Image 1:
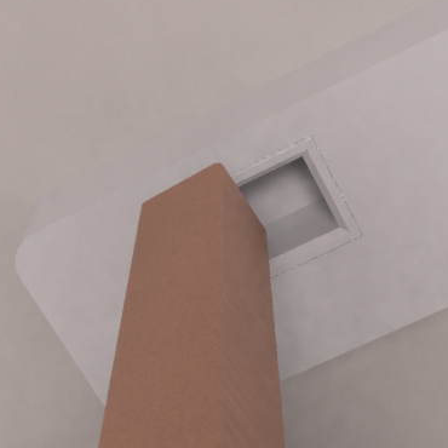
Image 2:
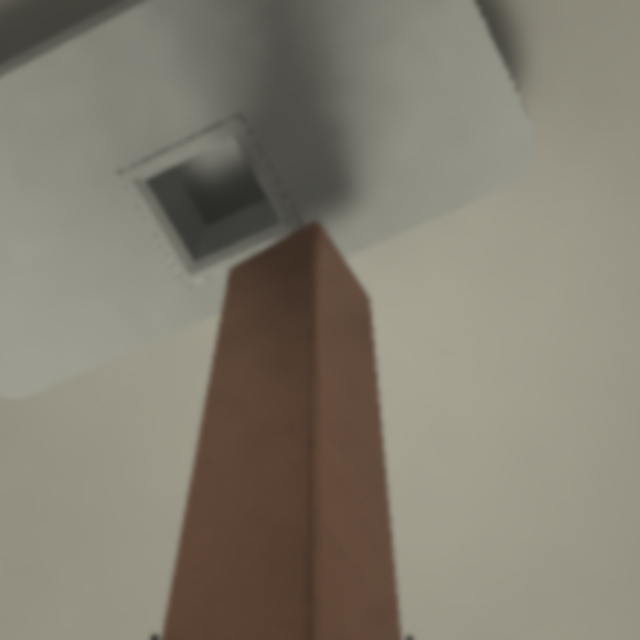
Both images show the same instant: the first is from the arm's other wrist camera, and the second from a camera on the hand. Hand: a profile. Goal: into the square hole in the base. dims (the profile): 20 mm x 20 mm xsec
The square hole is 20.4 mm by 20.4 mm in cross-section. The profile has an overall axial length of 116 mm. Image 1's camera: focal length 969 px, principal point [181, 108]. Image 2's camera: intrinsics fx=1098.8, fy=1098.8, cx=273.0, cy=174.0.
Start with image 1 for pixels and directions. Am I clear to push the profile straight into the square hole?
Not yet. Swing the profile's tail end 3 degrees right, pivoting on its leading end. Twist it 4 degrees clockwise, as seen from its tail end. Shift the profile 17.4 mm right and 10.6 mm away from the camera. Then push it straight in.
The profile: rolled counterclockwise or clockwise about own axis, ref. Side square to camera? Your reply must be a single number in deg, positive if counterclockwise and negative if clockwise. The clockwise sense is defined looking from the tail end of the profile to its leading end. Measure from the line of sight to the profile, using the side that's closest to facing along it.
34
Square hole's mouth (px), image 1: [282, 214]
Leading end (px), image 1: [203, 220]
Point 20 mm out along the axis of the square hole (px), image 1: [292, 254]
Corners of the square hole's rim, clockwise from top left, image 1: [223, 197], [303, 158], [340, 230], [262, 266]
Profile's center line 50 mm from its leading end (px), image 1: [198, 359]
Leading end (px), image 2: [299, 287]
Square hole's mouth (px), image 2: [212, 204]
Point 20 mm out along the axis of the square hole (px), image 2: [197, 247]
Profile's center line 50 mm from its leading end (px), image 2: [293, 443]
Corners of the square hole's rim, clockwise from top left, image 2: [143, 182], [232, 140], [280, 226], [193, 265]
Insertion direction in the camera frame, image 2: [0.08, -0.36, 0.93]
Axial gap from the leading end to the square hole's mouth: 19.3 mm
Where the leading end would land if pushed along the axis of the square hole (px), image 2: [305, 243]
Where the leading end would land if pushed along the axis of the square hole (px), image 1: [201, 183]
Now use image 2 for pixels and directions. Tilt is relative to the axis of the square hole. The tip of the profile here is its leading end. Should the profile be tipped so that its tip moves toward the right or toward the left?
Its tip should move toward the right.
